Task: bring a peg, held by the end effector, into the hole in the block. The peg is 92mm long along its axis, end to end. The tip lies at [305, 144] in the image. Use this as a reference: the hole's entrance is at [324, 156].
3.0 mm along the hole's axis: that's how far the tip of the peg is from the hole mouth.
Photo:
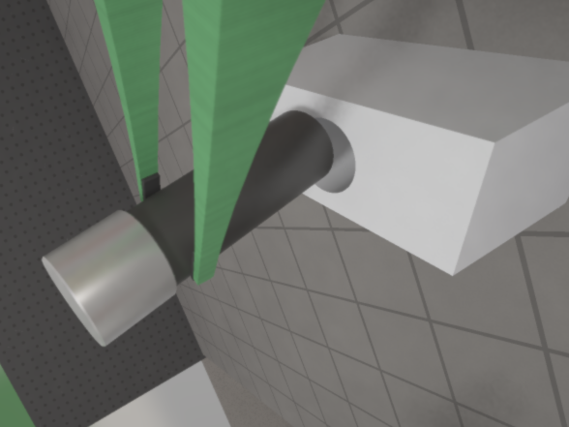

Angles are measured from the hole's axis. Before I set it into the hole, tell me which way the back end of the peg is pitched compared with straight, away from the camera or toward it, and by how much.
Toward the camera by 6°
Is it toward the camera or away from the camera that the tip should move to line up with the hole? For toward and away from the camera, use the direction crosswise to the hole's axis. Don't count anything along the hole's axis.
toward
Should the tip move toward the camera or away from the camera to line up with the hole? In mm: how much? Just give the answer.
2.7 mm toward
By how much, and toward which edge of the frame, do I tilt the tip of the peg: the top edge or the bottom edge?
8° toward the bottom edge
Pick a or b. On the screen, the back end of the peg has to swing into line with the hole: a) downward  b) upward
b
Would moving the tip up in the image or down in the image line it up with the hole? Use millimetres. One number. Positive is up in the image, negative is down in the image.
-6.5
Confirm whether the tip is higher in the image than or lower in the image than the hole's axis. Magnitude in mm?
6.5 mm higher
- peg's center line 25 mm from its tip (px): [252, 179]
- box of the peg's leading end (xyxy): [280, 113, 332, 172]
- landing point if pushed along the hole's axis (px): [311, 141]
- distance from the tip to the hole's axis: 7.1 mm
